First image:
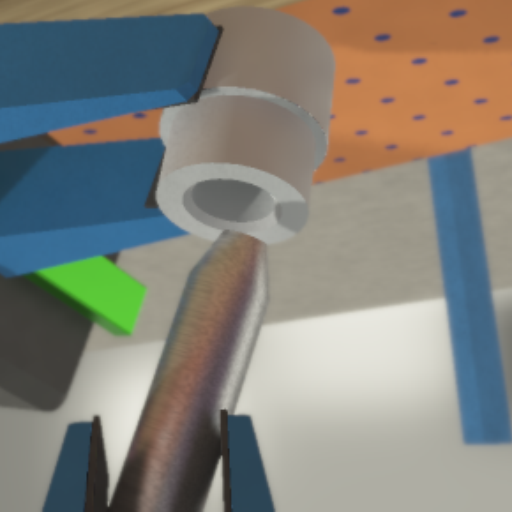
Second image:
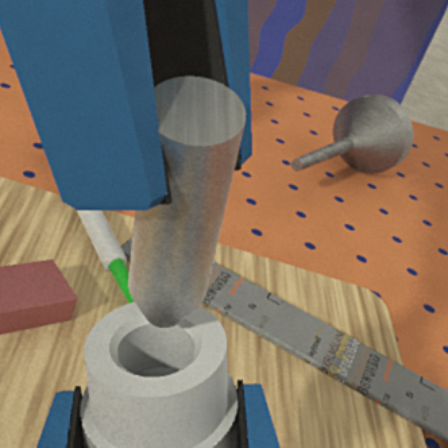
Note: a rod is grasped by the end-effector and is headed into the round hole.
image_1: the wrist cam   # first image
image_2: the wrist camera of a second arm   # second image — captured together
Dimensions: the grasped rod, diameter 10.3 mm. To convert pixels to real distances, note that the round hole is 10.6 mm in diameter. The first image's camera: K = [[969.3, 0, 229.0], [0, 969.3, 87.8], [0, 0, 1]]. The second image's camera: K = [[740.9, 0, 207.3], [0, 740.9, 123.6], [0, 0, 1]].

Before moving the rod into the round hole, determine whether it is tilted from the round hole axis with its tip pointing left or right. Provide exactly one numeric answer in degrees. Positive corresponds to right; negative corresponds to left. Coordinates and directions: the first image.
+9
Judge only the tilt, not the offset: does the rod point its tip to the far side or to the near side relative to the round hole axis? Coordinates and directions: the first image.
near side
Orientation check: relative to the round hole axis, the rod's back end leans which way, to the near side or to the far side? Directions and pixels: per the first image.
far side
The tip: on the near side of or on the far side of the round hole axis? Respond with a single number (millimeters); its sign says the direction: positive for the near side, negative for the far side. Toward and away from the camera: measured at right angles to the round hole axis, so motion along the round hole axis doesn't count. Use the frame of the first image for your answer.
+0.2
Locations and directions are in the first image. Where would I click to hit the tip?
(245, 238)
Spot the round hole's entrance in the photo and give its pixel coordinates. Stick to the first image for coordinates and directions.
(231, 206)
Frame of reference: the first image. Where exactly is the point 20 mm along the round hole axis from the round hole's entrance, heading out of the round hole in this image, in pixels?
(207, 358)
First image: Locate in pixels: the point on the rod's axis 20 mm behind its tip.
(191, 401)
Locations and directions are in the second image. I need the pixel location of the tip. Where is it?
(163, 309)
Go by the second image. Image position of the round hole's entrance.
(155, 343)
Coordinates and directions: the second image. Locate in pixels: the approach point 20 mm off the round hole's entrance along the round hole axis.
(147, 217)
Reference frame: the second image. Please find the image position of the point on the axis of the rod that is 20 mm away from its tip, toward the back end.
(178, 216)
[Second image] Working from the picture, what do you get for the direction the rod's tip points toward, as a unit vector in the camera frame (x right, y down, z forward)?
[-0.13, 0.71, 0.69]
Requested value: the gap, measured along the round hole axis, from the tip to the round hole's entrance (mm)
4.2 mm
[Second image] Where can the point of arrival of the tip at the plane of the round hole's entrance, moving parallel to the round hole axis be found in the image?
(165, 333)
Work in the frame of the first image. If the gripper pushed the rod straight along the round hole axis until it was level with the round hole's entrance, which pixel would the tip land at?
(249, 208)
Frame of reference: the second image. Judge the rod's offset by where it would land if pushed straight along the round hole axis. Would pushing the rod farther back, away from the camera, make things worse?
Yes
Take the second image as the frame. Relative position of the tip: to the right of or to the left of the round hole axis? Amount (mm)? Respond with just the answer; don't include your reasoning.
right, 1.4 mm
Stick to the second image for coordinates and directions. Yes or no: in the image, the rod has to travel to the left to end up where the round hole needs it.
Yes
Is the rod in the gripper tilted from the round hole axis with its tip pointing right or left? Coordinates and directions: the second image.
left
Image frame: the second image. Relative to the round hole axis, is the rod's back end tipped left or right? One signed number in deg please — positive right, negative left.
+7
